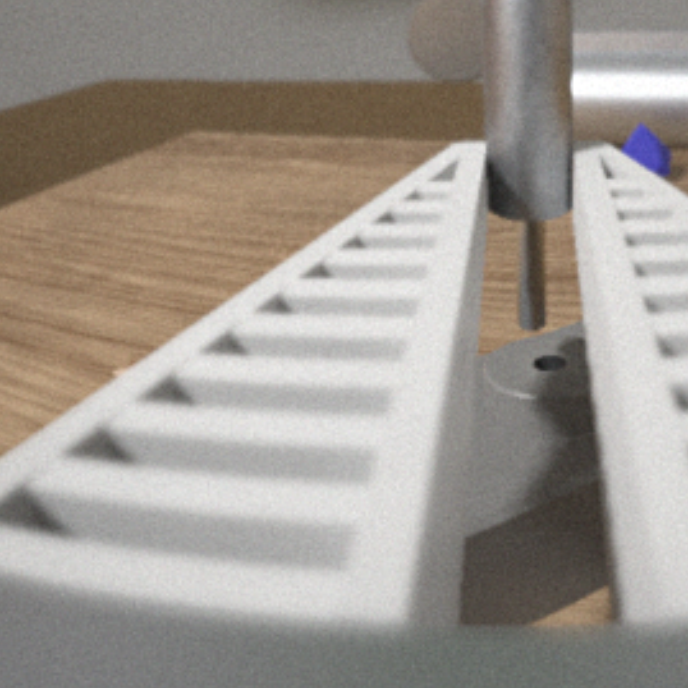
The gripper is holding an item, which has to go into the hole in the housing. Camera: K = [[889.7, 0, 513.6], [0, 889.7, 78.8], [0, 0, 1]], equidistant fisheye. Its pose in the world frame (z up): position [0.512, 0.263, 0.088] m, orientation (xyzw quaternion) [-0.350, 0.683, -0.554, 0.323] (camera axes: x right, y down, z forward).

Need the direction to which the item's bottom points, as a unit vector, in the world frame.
[0.08, -0.01, -1.00]

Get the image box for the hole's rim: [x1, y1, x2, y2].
[532, 355, 566, 371]

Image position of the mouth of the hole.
(549, 363)

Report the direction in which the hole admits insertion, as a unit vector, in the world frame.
[0.00, 0.00, -1.00]

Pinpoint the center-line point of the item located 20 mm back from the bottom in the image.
(529, 190)

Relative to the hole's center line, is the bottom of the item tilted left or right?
left

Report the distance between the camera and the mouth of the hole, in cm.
12.5 cm

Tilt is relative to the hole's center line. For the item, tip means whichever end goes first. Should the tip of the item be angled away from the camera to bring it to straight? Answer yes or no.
no

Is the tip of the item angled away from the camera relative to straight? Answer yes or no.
yes

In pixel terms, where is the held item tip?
(531, 326)

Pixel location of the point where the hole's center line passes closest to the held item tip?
(547, 322)

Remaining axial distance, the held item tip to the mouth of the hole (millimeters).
6.4 mm

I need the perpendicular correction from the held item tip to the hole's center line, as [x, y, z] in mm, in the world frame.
[-0.4, -2.3, 0.0]

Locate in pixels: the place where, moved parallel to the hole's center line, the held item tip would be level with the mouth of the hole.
(533, 367)

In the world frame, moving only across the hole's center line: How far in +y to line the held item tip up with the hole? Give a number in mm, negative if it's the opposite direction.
-2.3

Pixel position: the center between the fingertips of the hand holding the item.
(529, 171)

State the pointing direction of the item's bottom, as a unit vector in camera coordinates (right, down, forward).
[0.02, 0.97, 0.25]
